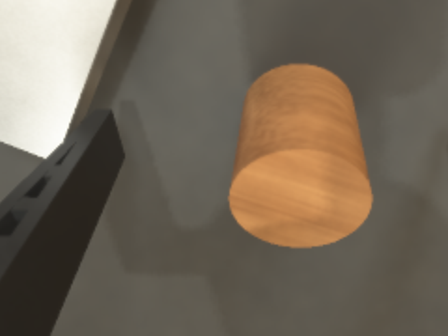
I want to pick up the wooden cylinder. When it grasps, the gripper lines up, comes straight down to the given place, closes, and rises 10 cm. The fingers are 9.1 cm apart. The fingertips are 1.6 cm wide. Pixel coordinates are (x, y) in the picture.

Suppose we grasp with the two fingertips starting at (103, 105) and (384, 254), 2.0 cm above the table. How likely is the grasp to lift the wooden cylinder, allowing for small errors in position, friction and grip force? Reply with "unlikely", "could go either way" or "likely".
could go either way
